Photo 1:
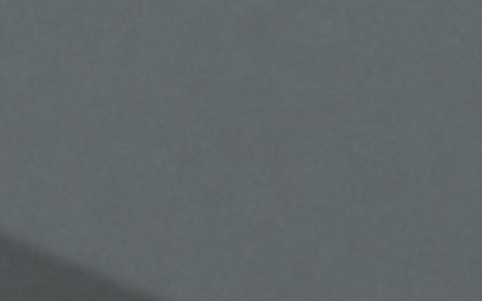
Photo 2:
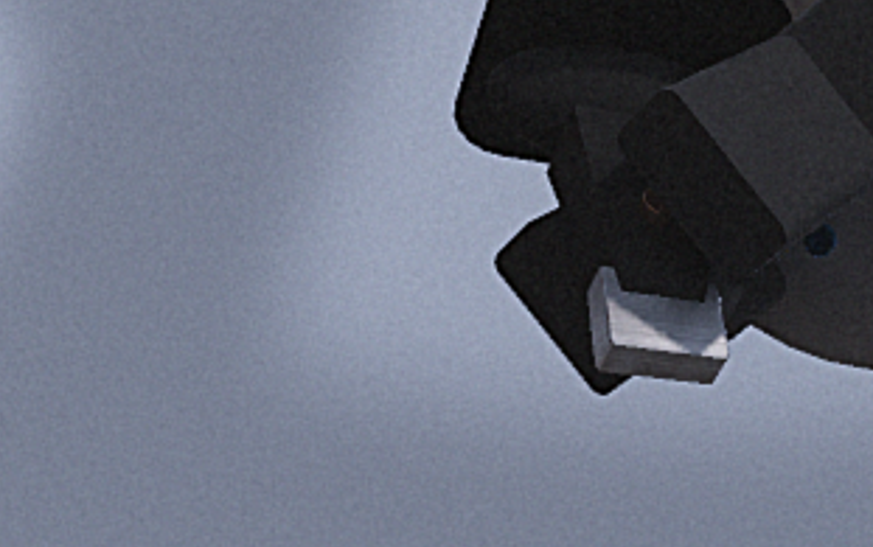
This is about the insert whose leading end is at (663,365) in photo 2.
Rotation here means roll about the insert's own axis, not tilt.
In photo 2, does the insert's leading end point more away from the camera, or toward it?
toward
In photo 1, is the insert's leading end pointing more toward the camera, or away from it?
away
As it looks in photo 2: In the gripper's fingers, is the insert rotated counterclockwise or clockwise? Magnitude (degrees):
counterclockwise, 20°
